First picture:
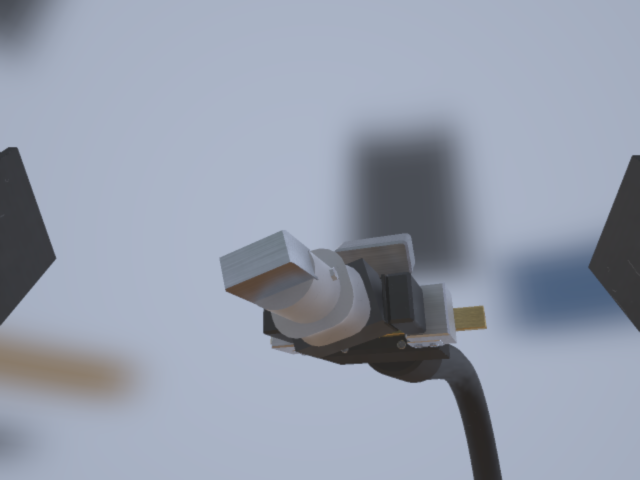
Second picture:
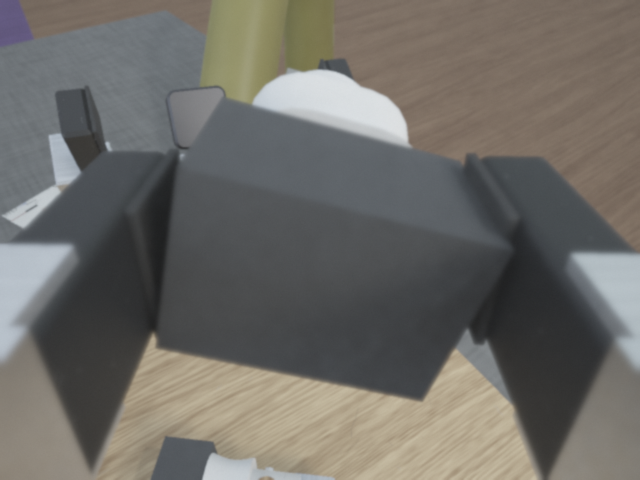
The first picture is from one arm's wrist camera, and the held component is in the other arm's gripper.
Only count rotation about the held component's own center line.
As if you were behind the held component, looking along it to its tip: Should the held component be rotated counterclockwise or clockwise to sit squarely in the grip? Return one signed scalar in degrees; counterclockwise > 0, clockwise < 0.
15

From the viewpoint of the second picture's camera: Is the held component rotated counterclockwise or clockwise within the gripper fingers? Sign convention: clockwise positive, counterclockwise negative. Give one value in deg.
15

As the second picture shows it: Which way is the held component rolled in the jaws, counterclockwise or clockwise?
clockwise

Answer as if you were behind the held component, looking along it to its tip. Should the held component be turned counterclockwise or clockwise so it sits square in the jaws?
counterclockwise
